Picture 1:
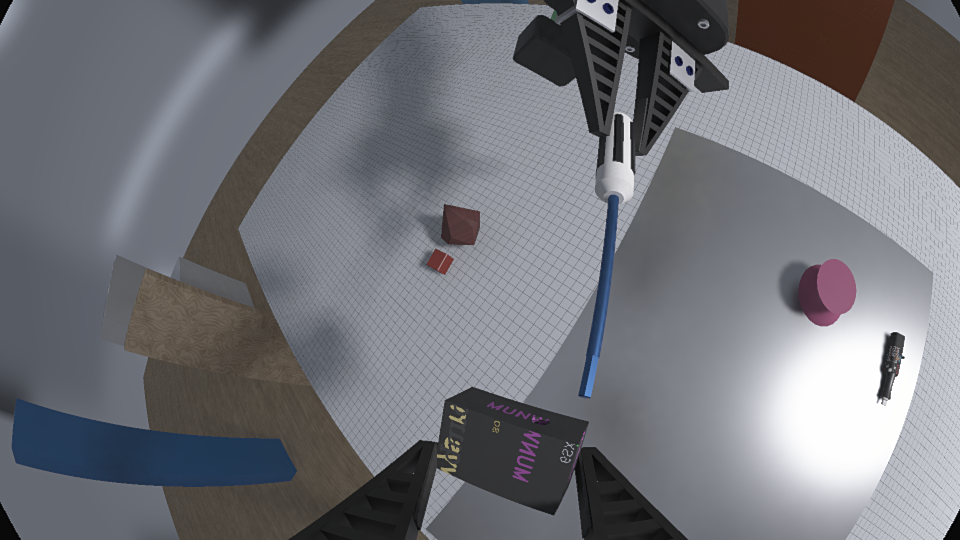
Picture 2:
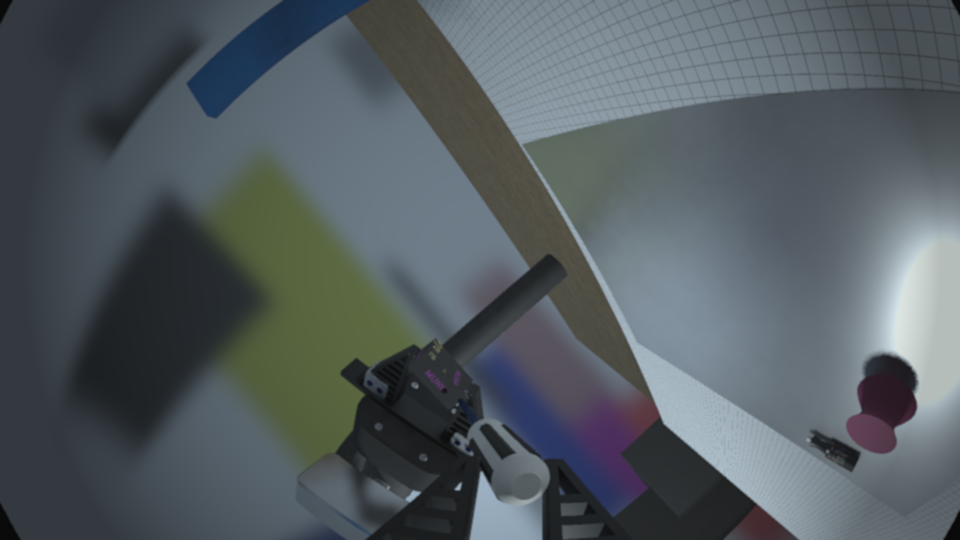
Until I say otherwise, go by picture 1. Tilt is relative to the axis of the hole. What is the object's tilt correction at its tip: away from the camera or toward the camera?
The tip needs 27° away from the camera.
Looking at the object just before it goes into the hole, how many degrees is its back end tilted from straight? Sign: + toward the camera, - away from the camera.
-27°
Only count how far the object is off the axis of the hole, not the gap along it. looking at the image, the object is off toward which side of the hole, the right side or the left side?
the right side
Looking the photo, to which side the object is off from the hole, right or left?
Right
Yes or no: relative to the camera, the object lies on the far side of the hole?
Yes
